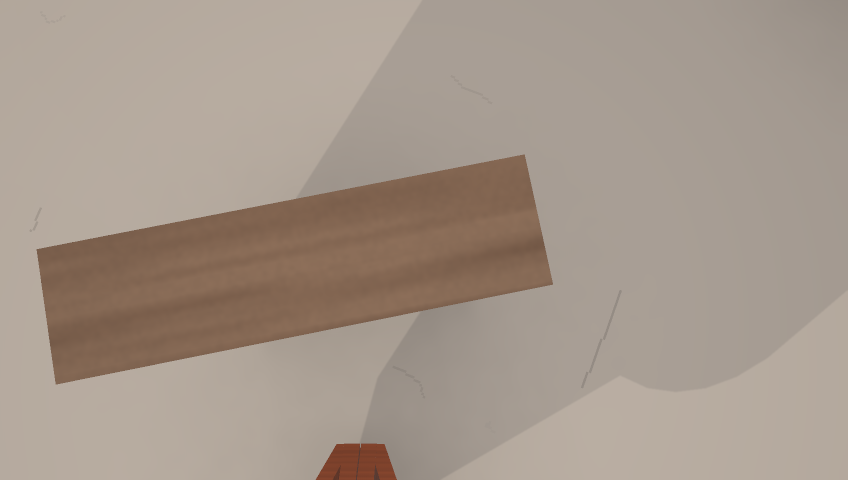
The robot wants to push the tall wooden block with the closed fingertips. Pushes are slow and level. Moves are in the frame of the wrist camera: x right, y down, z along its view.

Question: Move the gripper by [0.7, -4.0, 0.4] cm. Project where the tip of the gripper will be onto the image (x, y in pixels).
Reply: [401, 266]

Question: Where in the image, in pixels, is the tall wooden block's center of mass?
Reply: [341, 279]

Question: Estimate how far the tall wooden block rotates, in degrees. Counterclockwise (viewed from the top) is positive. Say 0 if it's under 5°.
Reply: 32

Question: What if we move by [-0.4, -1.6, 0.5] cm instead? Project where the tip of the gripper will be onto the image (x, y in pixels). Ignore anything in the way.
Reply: [342, 388]
